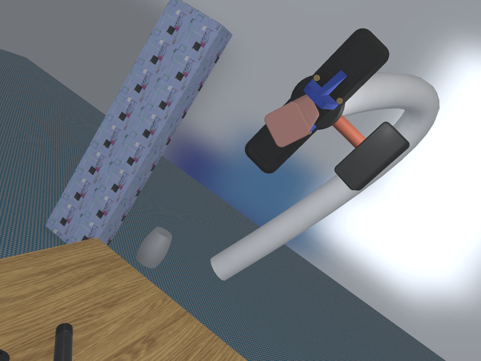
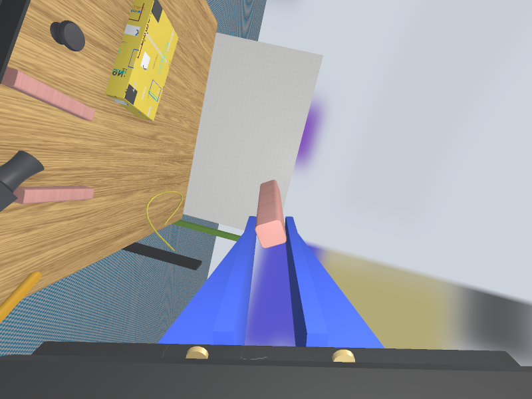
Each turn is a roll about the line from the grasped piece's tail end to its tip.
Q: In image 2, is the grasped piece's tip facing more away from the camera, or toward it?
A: Away
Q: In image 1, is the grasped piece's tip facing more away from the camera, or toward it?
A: Toward
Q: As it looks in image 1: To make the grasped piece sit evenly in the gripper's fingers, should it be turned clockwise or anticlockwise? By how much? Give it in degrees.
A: Anticlockwise, 18°
